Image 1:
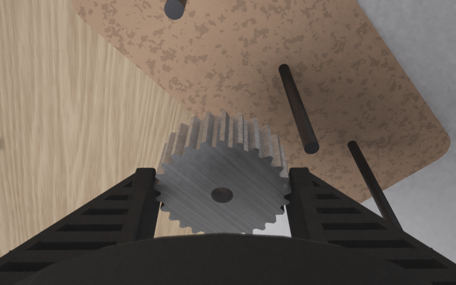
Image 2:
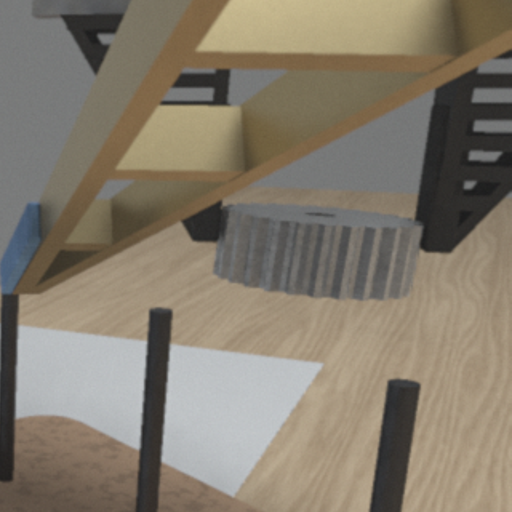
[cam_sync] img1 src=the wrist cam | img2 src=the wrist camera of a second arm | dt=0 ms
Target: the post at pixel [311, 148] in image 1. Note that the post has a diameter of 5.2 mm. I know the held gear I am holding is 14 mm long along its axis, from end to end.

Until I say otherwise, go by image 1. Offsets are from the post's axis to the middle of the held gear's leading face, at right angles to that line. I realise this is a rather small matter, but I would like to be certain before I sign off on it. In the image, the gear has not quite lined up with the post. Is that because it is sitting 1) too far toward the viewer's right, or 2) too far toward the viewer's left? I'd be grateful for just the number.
2
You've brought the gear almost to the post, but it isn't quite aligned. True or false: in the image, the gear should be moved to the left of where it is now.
False
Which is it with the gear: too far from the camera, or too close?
Too close to the camera, 7.0 mm.
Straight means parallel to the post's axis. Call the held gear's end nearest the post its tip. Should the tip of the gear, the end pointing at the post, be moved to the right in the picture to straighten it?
No
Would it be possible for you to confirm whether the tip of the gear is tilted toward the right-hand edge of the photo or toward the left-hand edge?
It is tilted toward the right-hand edge.
